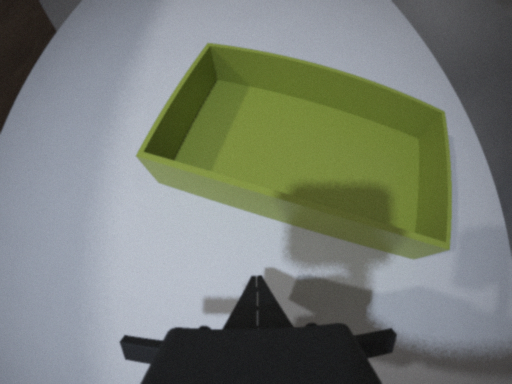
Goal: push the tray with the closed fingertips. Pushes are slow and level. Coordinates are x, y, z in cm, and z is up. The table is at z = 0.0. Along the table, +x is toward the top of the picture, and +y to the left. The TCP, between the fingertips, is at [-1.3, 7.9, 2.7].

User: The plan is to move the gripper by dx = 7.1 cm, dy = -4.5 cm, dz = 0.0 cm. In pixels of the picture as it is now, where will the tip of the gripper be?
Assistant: [327, 170]

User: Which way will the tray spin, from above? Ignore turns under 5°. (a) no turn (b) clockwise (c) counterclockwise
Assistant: c
